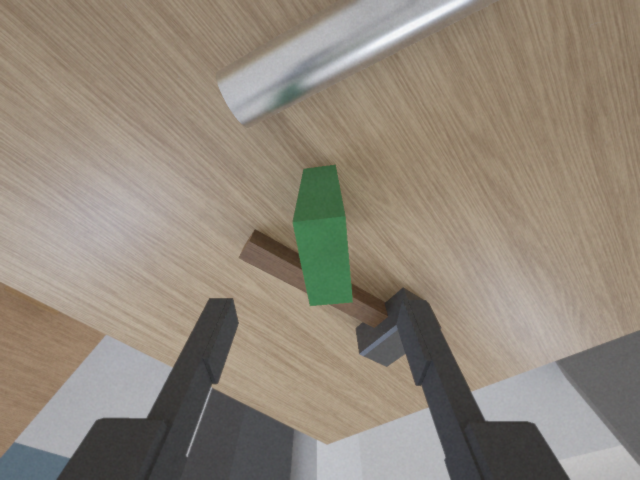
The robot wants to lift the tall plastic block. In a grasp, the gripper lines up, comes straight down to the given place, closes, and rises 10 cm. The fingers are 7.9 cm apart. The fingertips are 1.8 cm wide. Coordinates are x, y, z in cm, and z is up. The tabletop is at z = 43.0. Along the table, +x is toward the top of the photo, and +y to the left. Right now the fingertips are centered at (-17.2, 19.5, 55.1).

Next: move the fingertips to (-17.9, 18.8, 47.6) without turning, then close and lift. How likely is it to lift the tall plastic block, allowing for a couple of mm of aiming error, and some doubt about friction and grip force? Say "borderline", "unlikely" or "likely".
likely
